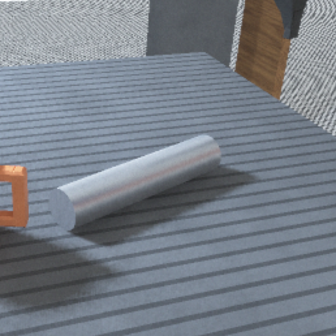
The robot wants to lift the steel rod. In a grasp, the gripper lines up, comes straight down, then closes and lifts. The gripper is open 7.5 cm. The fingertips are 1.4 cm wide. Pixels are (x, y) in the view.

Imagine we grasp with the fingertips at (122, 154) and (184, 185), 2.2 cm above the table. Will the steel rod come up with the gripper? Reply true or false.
false
